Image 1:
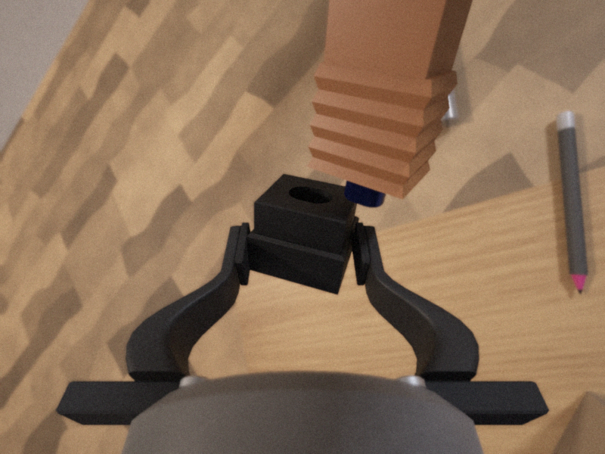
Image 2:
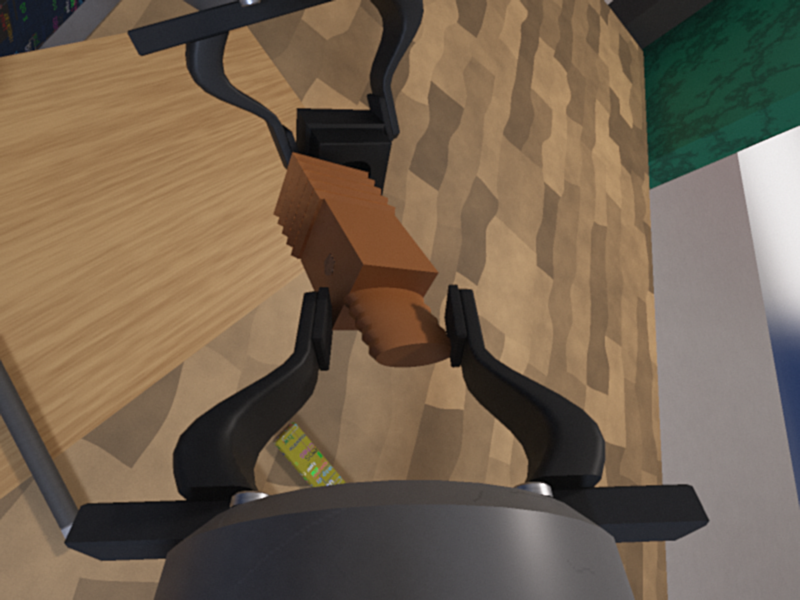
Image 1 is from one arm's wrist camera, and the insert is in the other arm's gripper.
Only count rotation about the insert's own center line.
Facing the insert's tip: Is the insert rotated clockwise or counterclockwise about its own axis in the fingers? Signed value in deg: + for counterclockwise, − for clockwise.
27.5

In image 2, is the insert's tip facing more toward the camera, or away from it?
Away

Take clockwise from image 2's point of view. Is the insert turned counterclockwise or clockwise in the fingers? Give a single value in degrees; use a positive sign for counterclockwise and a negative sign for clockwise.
-27.5
